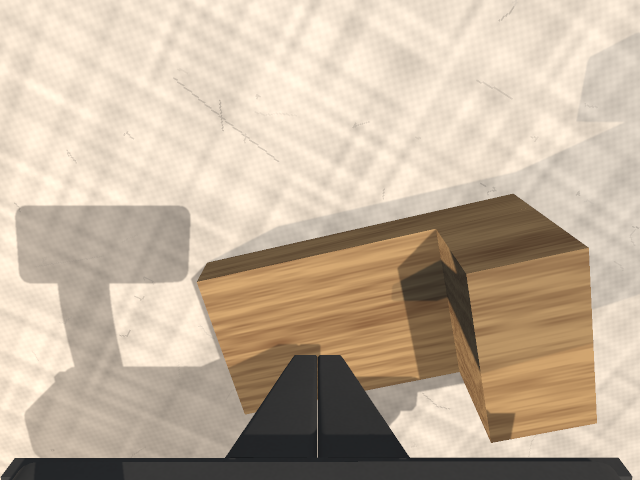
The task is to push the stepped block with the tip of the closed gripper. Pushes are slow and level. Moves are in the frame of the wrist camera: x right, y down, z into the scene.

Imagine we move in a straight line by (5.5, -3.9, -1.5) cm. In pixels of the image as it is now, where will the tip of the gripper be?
(520, 232)

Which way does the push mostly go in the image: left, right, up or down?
right

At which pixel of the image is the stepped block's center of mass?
(420, 312)

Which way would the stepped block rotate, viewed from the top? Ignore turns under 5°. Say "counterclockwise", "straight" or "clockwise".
clockwise

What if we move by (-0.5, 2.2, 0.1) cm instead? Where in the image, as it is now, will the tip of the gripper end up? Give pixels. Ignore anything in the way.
(300, 434)

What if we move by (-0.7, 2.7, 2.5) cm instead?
(299, 422)

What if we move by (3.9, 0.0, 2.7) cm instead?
(427, 342)

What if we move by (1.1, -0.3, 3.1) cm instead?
(347, 332)

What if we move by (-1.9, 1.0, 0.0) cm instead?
(255, 394)
